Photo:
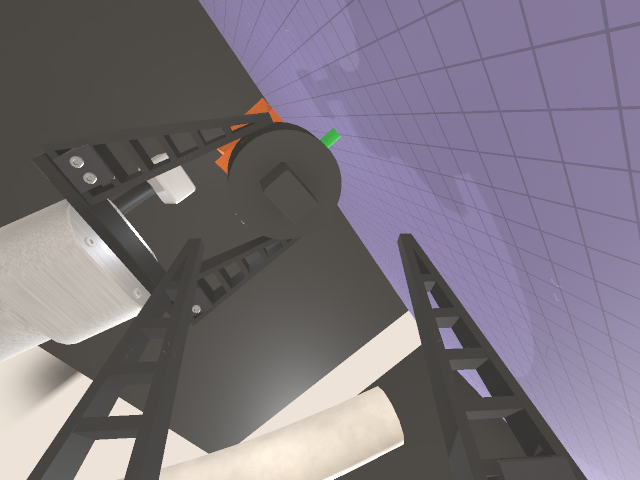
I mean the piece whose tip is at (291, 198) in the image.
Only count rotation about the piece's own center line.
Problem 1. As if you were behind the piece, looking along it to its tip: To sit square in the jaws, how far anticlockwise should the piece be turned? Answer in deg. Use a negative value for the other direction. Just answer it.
18
